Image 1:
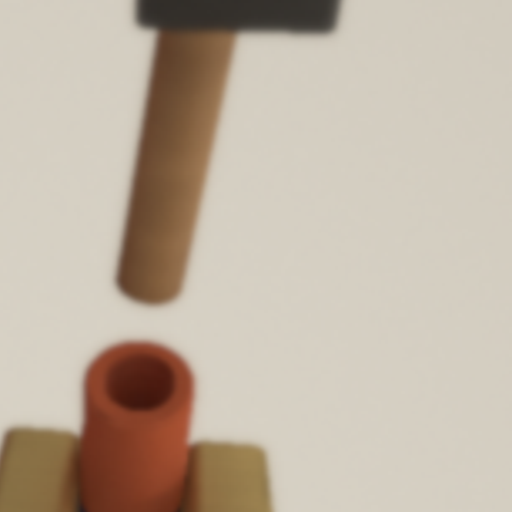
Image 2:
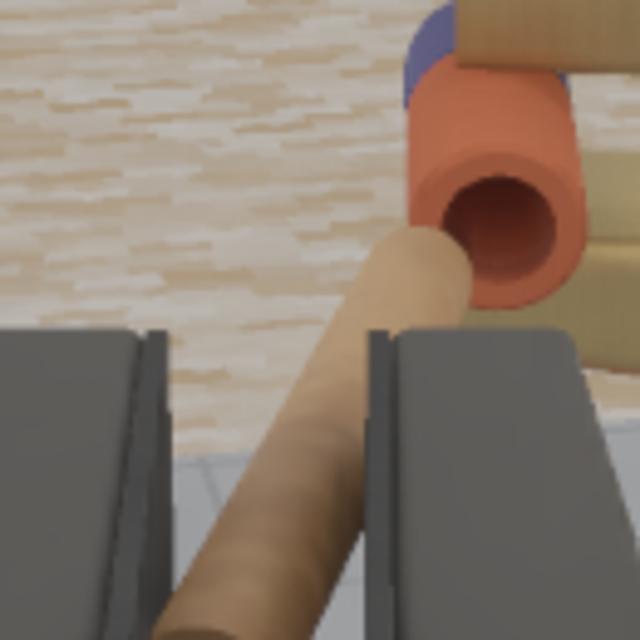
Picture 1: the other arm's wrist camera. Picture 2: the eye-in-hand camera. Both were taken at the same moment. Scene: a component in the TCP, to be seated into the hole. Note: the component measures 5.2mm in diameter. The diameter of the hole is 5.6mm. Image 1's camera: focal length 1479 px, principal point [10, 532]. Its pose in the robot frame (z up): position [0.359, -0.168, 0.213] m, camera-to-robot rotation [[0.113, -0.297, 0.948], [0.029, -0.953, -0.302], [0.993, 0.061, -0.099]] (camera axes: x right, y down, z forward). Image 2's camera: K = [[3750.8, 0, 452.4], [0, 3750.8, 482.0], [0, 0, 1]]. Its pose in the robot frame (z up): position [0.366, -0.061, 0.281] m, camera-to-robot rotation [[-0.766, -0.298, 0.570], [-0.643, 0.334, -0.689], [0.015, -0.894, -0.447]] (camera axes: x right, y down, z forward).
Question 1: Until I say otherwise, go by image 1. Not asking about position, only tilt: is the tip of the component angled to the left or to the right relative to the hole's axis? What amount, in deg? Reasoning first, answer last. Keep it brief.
Tip at [149, 282]
10 mm back along its center line: [170, 169]
If it were straight, that would be at [157, 184]
The difference has a component of 12.5 px to the right
At about 14.76 px/mm, that's 12.5 / 14.76 = 0.8 mm
Its back end leans asin(0.8 / 10) = 5° that way, so its tip points to the left
=> 5 degrees left
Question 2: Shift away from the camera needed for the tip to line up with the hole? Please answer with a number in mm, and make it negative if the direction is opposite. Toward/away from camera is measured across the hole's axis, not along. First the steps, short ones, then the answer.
Image 1: tip at [149, 282], hole at [139, 381]
Image 2: tip at [418, 279], hole at [498, 230]
Let g be the gap along the axis, d the offset away from image 1's camera, and s the offset to the right in image 1
s ≈ 0.1 mm
In image 1 it looks 7.2 mm out along the axis: 0.61 g + 0.8 d = 7.2
In image 2 it looks -3.9 mm across the axis (right is positive): -0.99 d + 0.1 s = -3.9
Solving: g = 6.6 mm, d = 3.9 mm
=> -3.9
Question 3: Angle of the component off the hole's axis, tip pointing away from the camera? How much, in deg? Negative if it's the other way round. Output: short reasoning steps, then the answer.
Tip at [149, 282]
10 mm back along its center line: [170, 169]
If it were straight, that would be at [157, 184]
The difference has a component of 17.3 px further from the camera
At about 10.78 px/mm, that's 17.3 / 10.78 = 1.6 mm
Its back end leans asin(1.6 / 10) = 9° that way, so its tip points nearer to the camera
=> -9
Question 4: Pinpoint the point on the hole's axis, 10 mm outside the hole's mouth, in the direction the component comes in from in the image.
[146, 294]
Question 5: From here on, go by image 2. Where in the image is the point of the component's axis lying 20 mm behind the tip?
[345, 419]
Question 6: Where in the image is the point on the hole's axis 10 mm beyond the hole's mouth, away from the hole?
[505, 310]
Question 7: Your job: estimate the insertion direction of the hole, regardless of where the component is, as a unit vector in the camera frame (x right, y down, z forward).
[-0.02, -0.42, 0.91]
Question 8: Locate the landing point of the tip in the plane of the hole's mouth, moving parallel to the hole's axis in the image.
[416, 227]
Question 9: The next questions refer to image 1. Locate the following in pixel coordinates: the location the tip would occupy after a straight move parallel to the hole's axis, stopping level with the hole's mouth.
[144, 340]
